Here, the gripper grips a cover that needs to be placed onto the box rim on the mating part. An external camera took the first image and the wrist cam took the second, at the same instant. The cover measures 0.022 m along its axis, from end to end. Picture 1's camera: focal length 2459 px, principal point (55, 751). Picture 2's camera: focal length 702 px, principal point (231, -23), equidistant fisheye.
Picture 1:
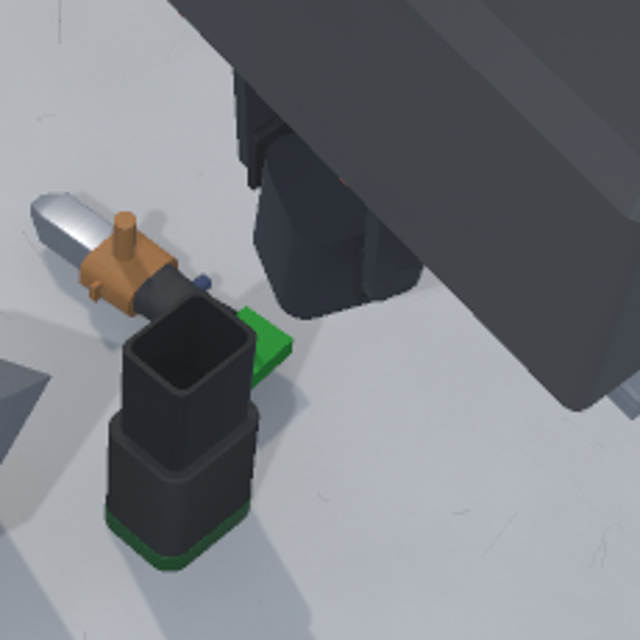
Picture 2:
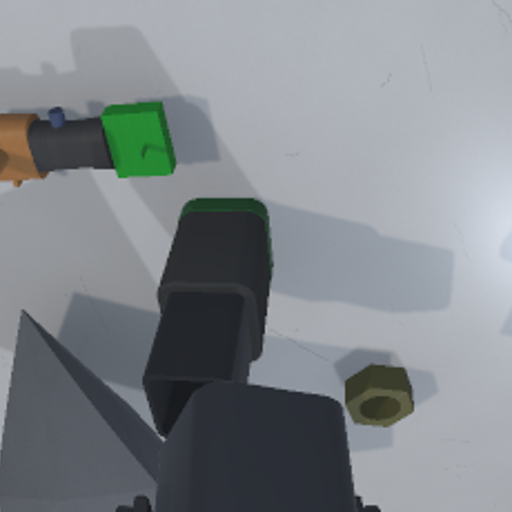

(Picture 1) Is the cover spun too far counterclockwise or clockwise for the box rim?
Clockwise
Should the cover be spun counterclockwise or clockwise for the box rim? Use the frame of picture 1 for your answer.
Counterclockwise
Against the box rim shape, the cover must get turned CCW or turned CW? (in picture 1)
CCW
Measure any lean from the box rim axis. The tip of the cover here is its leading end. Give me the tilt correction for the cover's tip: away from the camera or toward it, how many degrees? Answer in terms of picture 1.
Toward the camera, 8°
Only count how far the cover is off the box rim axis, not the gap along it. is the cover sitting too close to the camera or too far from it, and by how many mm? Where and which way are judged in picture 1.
too far from the camera, 6.1 mm
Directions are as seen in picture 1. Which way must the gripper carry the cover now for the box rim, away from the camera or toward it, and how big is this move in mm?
Toward the camera, 6.1 mm.
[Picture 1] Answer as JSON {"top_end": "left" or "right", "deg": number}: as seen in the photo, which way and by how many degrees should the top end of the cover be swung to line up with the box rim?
{"top_end": "left", "deg": 2}
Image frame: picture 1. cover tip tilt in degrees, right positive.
-2
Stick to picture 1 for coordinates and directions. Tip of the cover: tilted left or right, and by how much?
Left by 2°
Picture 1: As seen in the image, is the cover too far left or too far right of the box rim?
Too far right
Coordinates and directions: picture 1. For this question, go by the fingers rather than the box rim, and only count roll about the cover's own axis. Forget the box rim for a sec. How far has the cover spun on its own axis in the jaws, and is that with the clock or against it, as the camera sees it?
20 degrees with the clock
